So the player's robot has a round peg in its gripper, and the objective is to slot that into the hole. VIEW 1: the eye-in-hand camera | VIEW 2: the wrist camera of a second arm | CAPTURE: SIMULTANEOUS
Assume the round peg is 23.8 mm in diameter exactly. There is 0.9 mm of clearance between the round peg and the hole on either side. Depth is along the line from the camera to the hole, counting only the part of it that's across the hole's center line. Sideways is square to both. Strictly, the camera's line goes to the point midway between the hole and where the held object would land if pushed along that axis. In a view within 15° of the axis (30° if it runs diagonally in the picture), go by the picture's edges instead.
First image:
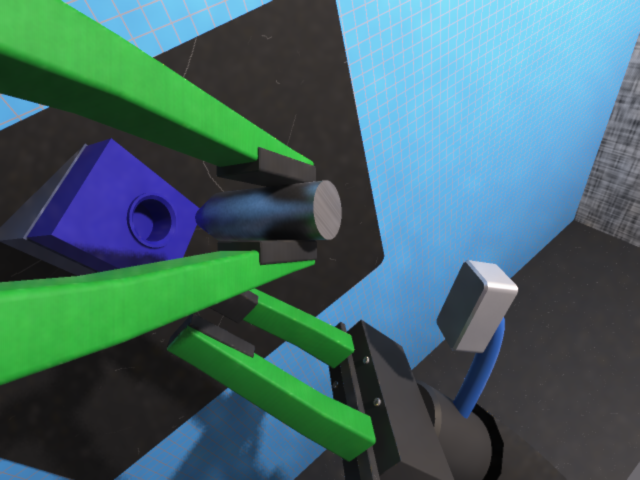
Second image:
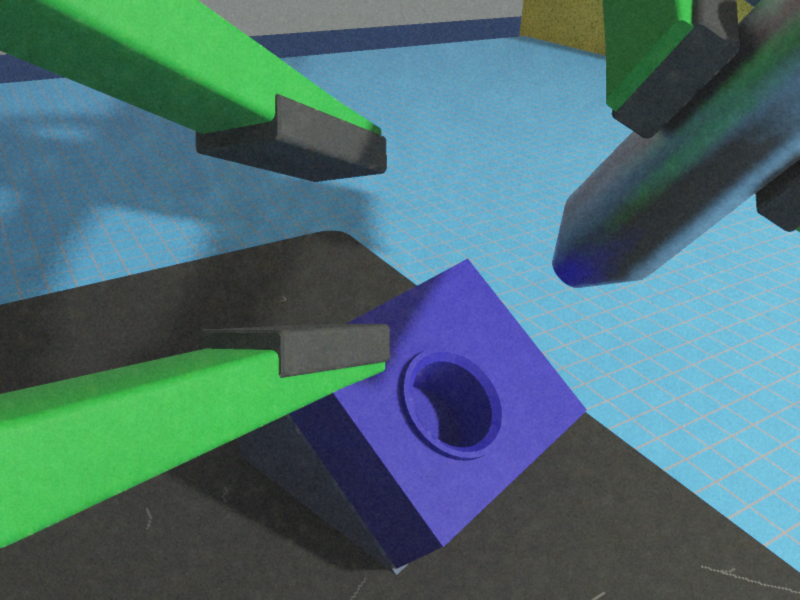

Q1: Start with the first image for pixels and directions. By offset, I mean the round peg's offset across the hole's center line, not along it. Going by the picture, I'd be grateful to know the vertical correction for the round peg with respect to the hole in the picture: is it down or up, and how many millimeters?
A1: Up, 1.9 mm
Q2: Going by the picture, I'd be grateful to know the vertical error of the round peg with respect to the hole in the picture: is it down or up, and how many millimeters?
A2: Down, 1.9 mm
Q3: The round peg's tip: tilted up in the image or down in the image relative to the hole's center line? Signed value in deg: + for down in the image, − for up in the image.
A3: -2
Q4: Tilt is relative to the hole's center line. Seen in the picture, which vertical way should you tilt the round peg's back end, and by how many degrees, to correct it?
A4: Up, 2°
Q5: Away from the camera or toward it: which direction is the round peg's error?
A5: Toward the camera.
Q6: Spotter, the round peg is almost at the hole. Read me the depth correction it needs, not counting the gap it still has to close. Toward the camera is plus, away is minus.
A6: -10.6 mm
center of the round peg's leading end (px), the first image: (202, 218)
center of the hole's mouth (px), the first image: (155, 220)
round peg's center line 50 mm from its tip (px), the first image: (285, 212)
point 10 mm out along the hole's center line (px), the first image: (166, 218)
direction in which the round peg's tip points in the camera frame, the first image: [-0.87, 0.02, 0.49]
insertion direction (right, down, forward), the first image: [-0.87, 0.05, 0.49]
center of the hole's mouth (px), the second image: (456, 400)
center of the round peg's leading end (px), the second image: (569, 270)
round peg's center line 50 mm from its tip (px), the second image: (743, 114)
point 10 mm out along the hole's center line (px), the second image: (476, 385)
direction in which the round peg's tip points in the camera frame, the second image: [-0.43, 0.51, 0.74]
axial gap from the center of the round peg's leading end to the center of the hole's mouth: 50.6 mm
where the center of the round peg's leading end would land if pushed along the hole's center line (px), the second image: (455, 365)
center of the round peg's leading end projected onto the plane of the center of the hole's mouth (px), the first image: (139, 225)
